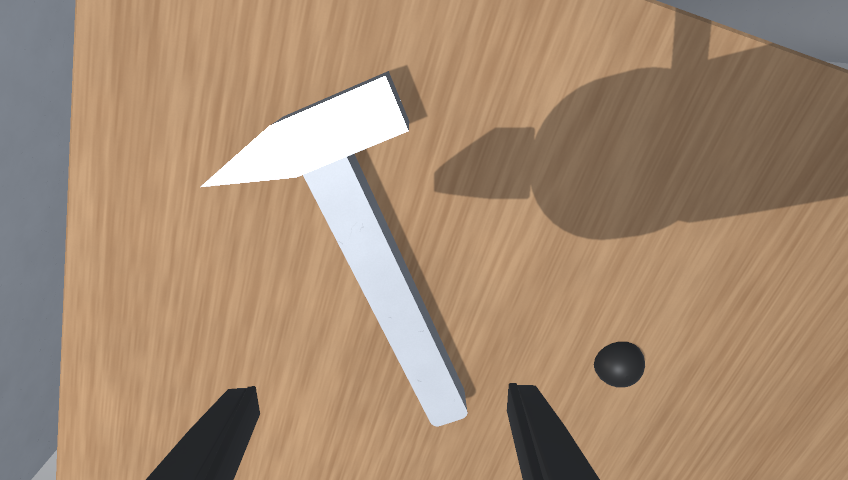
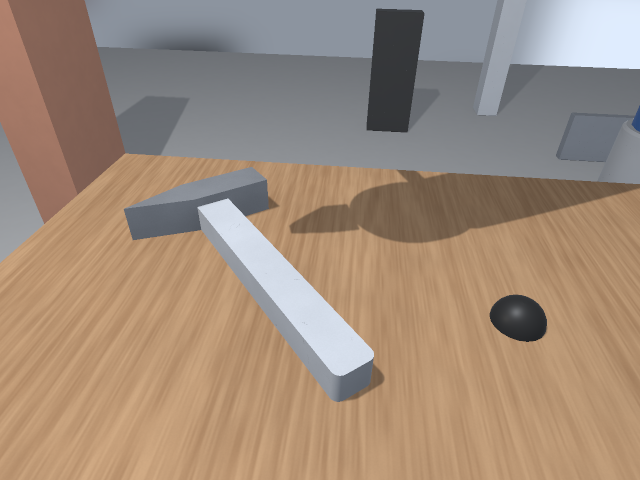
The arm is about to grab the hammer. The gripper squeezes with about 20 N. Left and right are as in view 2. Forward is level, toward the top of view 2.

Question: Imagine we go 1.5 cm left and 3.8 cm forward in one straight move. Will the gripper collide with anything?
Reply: No
